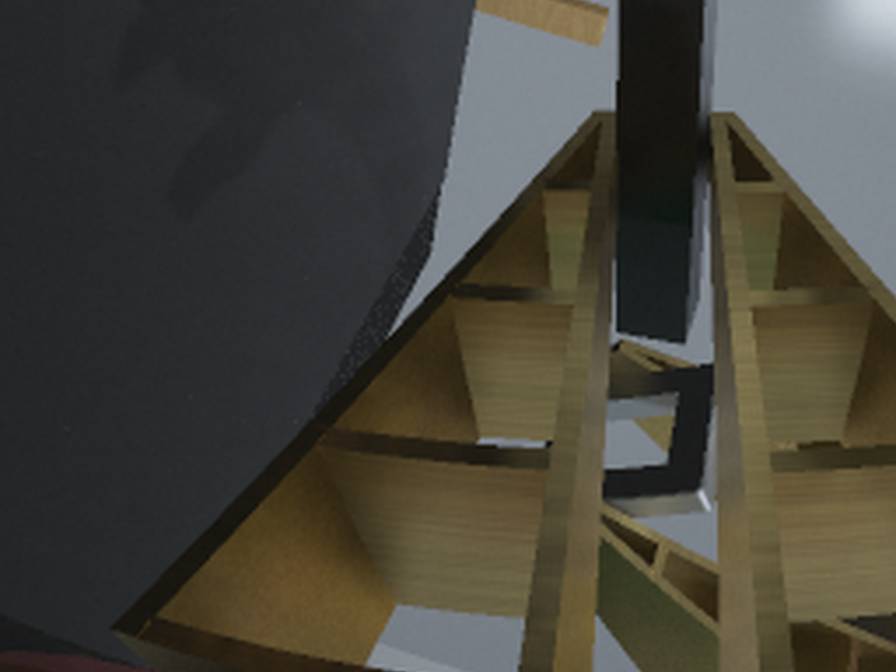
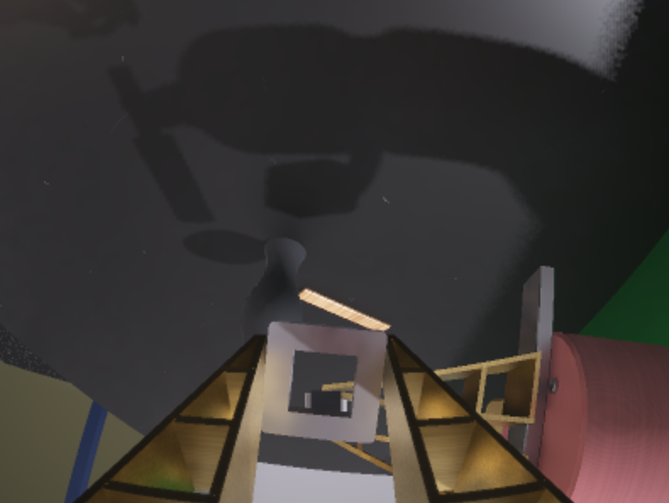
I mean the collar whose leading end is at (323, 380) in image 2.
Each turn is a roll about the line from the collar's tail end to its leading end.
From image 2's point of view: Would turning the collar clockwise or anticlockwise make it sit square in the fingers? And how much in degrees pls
6° anticlockwise
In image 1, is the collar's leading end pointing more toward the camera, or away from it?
toward
